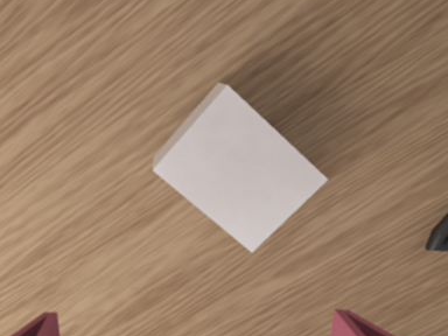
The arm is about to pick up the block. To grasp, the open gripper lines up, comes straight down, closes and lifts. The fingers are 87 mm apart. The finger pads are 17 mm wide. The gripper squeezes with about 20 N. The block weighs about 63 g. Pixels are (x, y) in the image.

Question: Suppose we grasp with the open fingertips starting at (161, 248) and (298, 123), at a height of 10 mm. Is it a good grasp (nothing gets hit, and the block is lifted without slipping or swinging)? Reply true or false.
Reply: true
